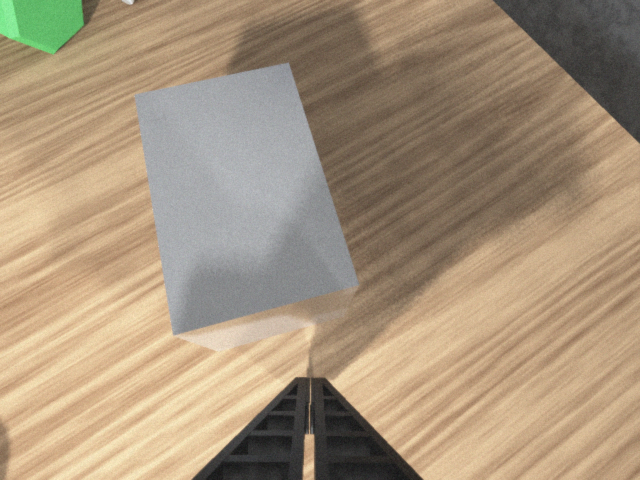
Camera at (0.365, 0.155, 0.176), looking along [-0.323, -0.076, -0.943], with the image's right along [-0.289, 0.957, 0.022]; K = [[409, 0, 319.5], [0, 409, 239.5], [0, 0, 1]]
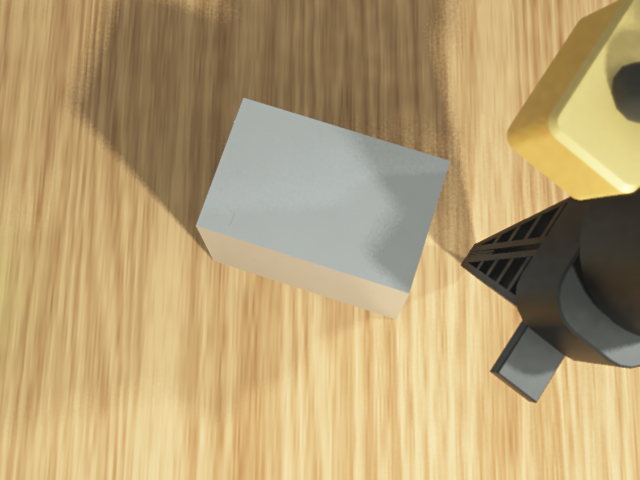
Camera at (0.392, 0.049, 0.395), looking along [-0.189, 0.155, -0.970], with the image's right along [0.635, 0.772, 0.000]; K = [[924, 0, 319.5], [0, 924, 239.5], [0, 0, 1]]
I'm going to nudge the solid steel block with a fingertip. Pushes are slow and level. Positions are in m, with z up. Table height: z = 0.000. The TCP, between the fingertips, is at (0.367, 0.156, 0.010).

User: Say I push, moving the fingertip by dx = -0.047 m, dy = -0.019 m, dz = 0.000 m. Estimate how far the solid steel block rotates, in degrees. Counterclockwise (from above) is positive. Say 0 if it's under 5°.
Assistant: 12
